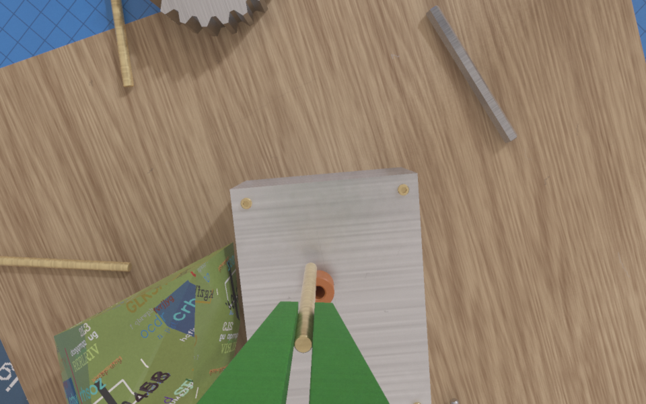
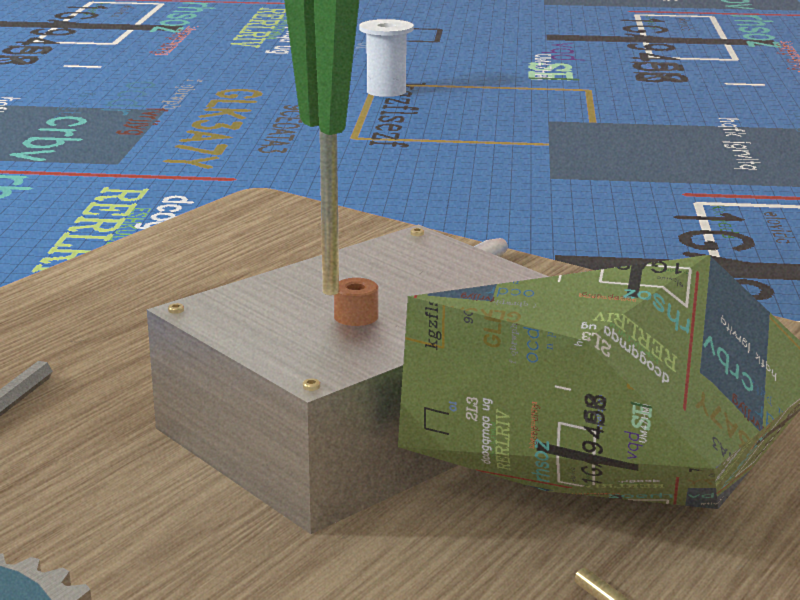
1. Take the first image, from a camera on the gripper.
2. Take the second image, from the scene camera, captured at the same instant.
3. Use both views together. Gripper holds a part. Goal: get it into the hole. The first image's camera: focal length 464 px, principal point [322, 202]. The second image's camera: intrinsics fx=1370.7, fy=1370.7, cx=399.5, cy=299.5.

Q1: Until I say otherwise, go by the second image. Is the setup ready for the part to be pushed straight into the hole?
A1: Not yet. Move the part 6.3 mm right and 7.3 mm farther from the camera. Then guide it straight in.
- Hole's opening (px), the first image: [318, 292]
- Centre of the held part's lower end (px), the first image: [310, 268]
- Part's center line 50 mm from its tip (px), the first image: [305, 326]
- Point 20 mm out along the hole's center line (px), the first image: [317, 314]
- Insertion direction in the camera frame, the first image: [0.00, -0.14, 0.99]
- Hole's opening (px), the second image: [356, 285]
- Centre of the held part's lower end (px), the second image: [330, 292]
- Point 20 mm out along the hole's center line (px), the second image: [355, 211]
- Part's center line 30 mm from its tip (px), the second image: [329, 178]
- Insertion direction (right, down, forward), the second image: [0.00, 0.91, 0.40]
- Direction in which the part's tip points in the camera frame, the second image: [-0.01, 0.91, 0.40]
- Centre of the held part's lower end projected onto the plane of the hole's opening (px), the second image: [331, 297]
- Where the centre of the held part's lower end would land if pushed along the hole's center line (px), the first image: [311, 267]
